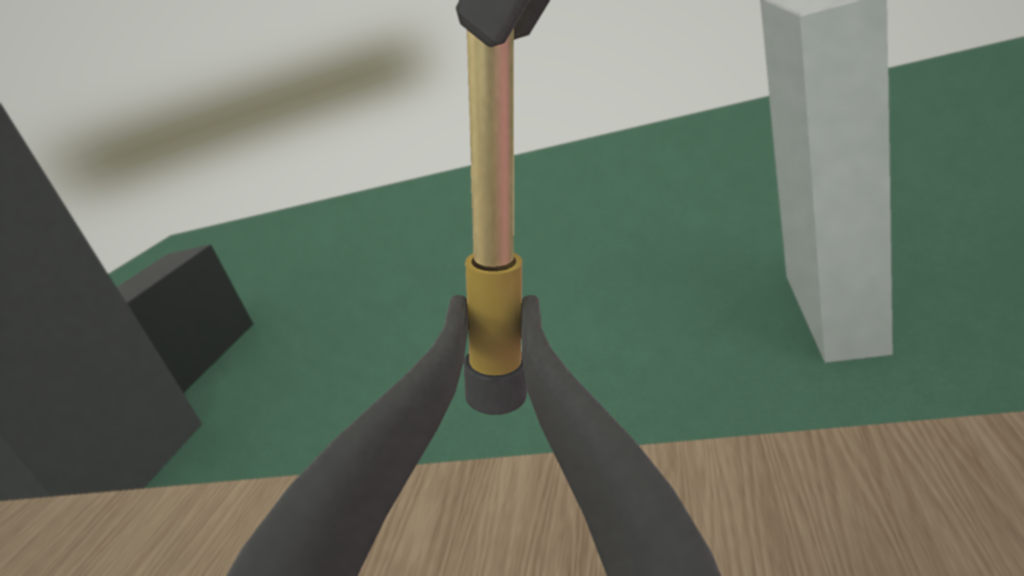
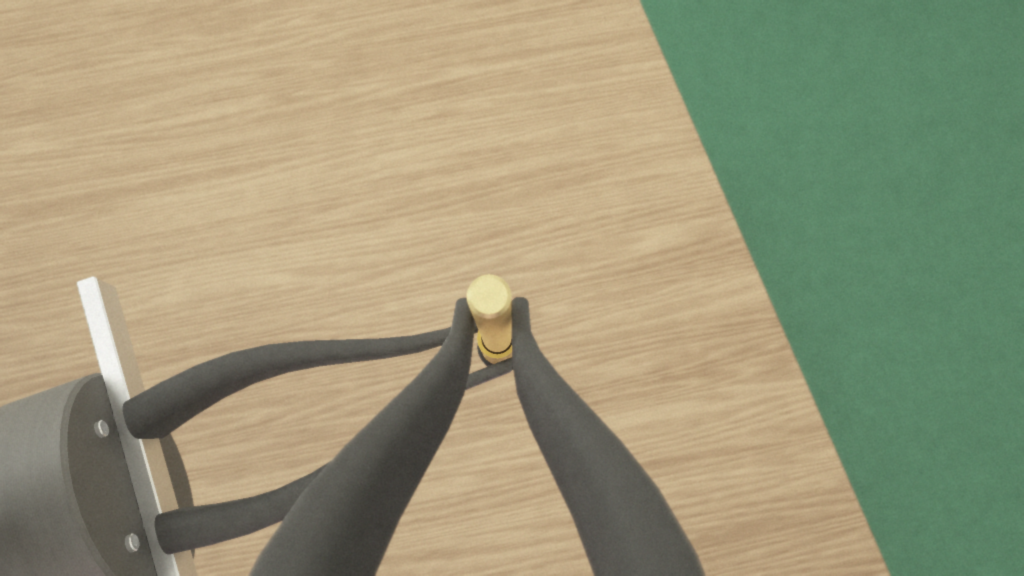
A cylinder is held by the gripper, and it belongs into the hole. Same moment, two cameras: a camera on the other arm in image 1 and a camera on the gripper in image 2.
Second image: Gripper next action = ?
It's lined up and straight, so guide it straight in.
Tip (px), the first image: x=493, y=260
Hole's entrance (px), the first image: x=493, y=261
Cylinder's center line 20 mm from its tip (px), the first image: x=492, y=176
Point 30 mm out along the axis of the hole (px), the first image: x=491, y=131
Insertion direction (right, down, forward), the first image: [0.00, 0.88, 0.48]
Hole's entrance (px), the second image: x=497, y=338
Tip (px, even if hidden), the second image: x=497, y=338
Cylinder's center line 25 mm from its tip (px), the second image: x=495, y=327
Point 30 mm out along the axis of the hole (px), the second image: x=494, y=325
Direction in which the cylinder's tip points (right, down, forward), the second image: [0.00, 0.19, 0.98]
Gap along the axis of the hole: 0.1 mm
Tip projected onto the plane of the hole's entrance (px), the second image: x=497, y=338
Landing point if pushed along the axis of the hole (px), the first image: x=493, y=261
